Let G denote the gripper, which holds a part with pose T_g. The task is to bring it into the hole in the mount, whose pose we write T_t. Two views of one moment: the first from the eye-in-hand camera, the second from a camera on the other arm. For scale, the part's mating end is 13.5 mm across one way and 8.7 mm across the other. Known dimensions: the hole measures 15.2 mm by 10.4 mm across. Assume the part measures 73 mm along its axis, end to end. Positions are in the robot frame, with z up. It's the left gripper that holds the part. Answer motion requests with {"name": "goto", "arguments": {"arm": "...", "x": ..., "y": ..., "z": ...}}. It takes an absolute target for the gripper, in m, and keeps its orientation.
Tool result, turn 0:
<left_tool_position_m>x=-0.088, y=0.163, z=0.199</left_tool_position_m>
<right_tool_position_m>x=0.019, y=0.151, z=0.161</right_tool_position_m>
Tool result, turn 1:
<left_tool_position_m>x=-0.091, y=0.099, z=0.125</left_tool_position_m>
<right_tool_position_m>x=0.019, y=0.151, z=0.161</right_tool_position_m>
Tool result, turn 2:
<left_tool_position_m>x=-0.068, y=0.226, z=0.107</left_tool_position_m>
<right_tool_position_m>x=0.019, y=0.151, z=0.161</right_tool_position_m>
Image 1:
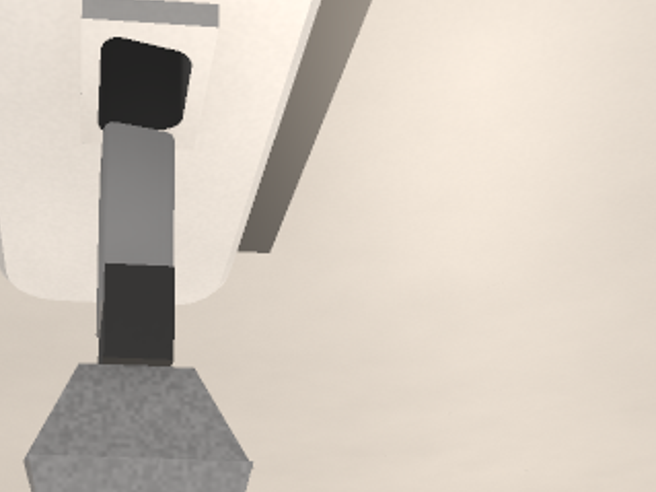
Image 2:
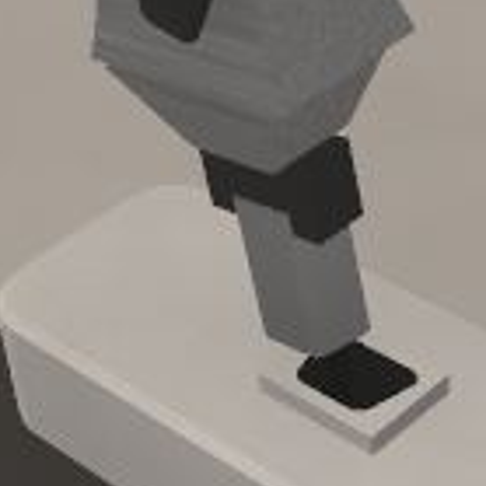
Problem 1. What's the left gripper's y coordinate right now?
0.226 m
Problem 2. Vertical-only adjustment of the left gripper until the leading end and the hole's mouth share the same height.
{"name": "goto", "arguments": {"arm": "left", "x": -0.068, "y": 0.226, "z": 0.104}}
